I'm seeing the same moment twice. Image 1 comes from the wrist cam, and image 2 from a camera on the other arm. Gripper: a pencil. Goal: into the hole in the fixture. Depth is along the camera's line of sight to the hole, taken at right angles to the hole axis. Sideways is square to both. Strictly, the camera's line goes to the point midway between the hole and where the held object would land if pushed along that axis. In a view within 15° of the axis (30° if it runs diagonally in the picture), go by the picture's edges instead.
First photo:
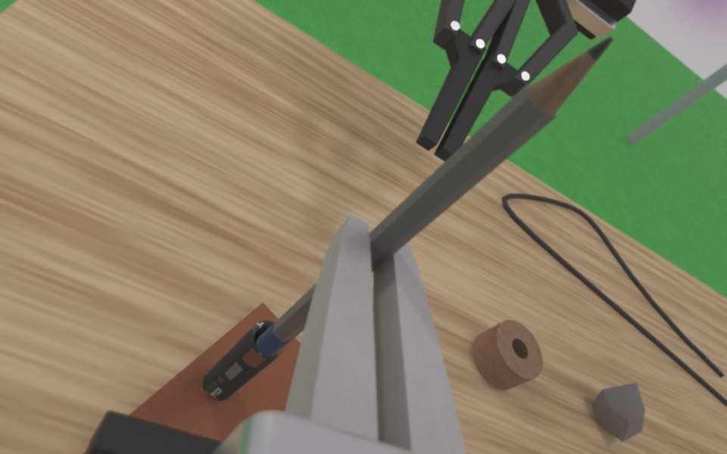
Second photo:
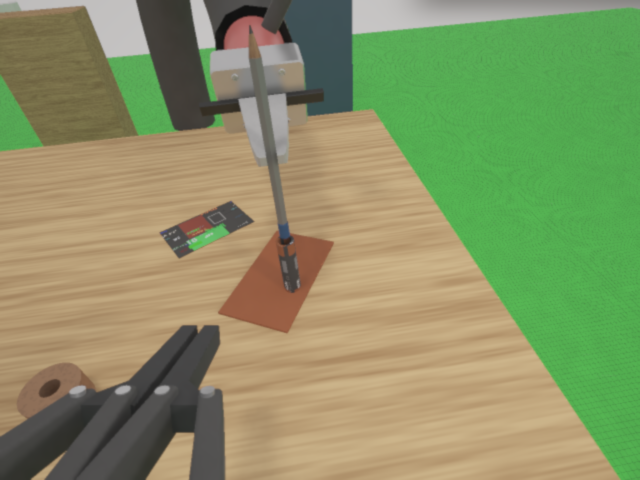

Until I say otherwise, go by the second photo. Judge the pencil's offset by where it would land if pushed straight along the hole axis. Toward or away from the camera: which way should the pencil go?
Toward the camera
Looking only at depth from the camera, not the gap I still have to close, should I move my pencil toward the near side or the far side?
Toward the near side.
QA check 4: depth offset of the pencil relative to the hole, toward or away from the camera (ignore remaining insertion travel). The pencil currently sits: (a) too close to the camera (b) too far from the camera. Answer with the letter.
b
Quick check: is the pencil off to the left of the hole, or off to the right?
It's off to the right.
